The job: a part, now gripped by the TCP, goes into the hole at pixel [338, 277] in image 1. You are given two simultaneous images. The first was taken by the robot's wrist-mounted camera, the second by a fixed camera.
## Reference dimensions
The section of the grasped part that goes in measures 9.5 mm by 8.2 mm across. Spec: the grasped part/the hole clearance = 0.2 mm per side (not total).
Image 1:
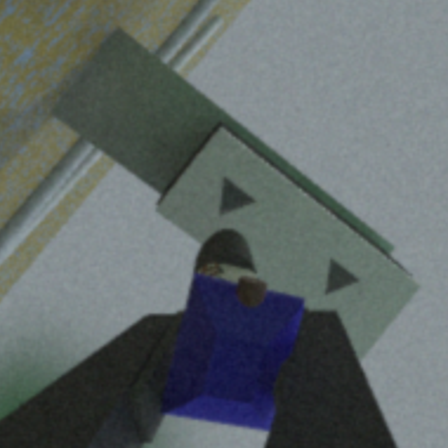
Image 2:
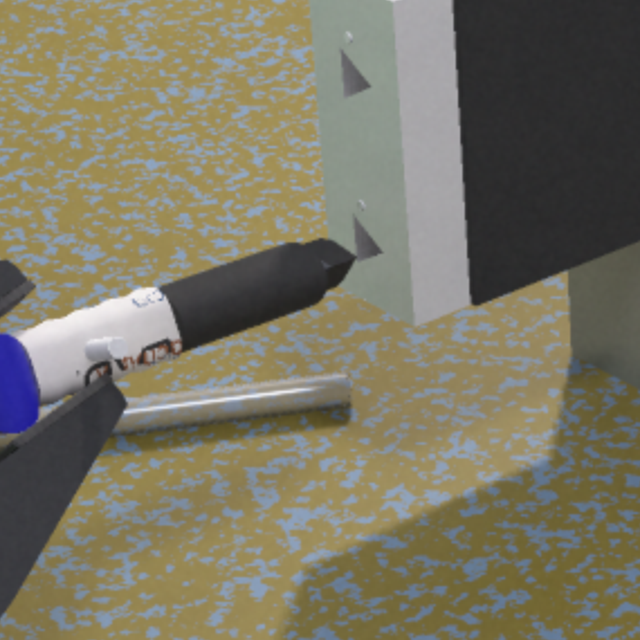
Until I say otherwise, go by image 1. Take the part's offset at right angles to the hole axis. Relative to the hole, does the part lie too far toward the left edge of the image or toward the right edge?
It lies too far toward the left edge.

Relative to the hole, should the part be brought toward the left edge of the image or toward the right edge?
It should be brought toward the right edge.

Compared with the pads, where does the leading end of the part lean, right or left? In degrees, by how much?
Left, 15 degrees

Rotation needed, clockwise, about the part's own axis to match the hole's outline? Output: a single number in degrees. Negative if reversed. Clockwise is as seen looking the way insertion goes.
+24

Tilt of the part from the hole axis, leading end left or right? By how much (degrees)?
Left, 1 degree

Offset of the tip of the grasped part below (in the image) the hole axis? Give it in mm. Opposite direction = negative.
-9

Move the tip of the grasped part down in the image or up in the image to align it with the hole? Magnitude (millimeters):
Down, 9 mm

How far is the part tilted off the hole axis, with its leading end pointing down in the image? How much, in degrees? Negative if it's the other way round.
-1
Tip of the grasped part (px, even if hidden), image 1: [221, 259]
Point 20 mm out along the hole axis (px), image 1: [349, 294]
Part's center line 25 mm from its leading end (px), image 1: [224, 282]
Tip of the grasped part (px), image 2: [344, 258]
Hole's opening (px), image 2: [352, 77]
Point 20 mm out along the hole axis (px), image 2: [262, 108]
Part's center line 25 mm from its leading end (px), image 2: [231, 298]
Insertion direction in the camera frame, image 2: [0.73, -0.34, 0.60]
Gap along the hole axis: 13 mm
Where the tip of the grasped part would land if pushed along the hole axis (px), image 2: [402, 236]
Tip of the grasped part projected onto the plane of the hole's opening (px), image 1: [221, 250]

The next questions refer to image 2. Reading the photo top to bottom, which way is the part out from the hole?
Toward the bottom

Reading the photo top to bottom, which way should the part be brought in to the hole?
Toward the top
